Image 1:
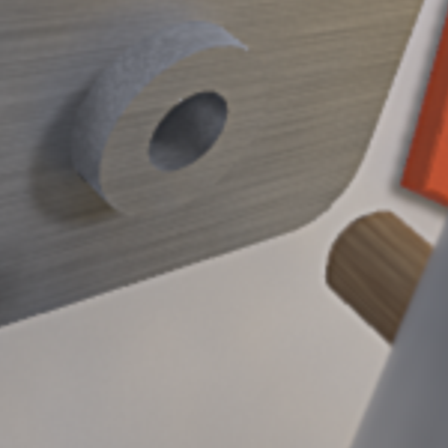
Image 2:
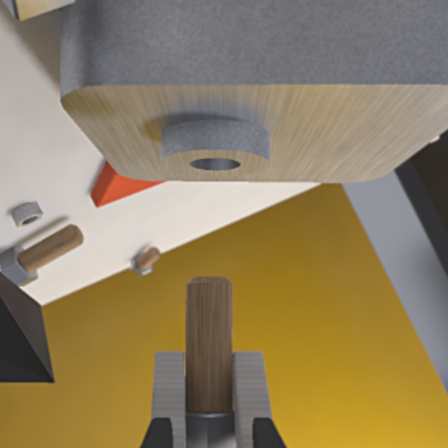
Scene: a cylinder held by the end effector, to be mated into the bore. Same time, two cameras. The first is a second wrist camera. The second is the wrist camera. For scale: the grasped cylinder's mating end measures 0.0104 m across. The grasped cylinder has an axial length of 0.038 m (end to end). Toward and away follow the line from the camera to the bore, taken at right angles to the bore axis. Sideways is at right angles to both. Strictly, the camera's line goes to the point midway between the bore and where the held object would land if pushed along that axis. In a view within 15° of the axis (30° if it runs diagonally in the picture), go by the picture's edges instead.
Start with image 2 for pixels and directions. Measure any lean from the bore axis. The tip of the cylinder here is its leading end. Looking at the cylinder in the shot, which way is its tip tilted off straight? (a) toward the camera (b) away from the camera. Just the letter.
b

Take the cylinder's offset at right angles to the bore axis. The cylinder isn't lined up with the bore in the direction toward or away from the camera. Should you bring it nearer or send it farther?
Nearer

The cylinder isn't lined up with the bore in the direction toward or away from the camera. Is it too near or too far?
Too far

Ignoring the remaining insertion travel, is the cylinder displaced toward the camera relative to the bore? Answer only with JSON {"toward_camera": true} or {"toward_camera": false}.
{"toward_camera": false}
